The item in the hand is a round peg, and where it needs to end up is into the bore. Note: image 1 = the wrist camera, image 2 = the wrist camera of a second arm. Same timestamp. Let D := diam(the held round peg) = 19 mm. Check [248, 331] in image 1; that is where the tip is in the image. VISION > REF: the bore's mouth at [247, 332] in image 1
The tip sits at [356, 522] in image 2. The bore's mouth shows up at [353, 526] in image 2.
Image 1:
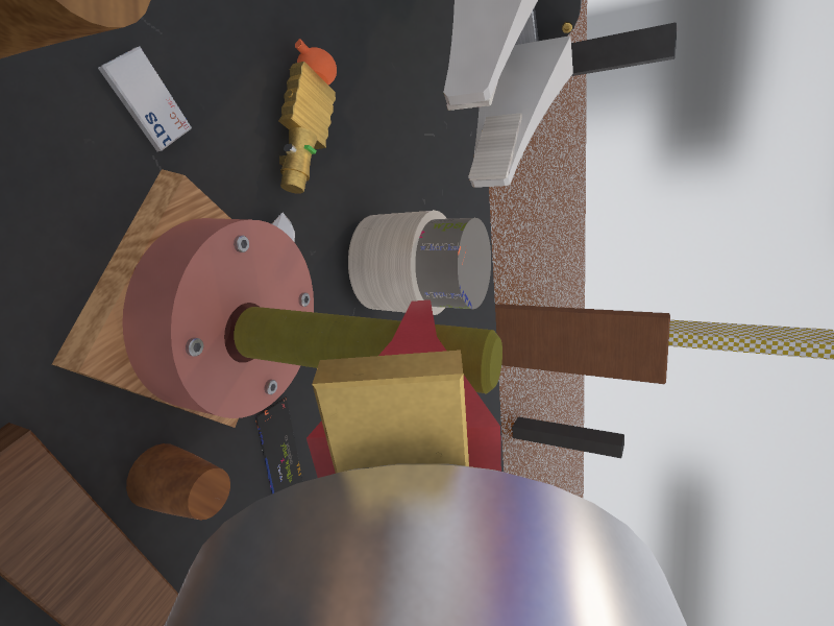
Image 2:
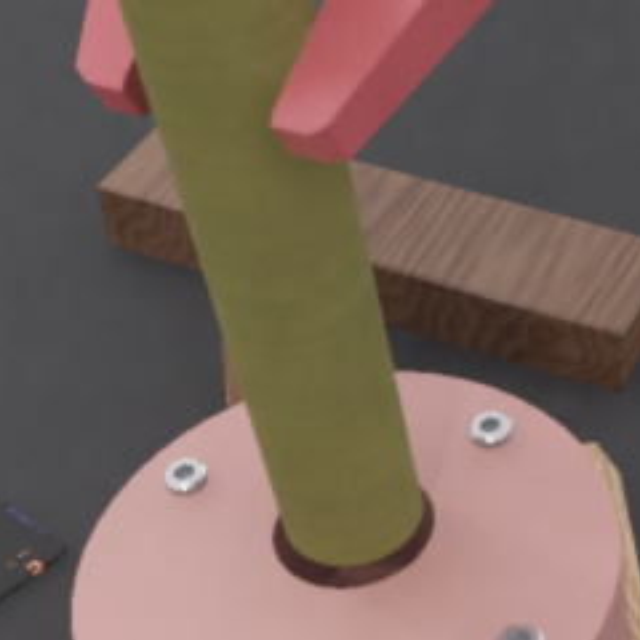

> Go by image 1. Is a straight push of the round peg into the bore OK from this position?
Yes. It's lined up and straight, so slide it straight in.
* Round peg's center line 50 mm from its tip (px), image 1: [367, 346]
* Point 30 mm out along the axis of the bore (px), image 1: [314, 343]
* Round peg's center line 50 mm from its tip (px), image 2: [277, 227]
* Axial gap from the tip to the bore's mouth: 1.0 mm
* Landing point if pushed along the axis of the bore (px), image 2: [357, 527]
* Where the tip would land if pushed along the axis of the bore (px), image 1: [246, 331]
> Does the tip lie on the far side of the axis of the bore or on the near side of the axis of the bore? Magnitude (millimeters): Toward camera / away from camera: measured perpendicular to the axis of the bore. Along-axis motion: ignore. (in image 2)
Near side, 0.4 mm
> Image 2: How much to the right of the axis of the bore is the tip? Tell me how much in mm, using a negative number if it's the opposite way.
0.5
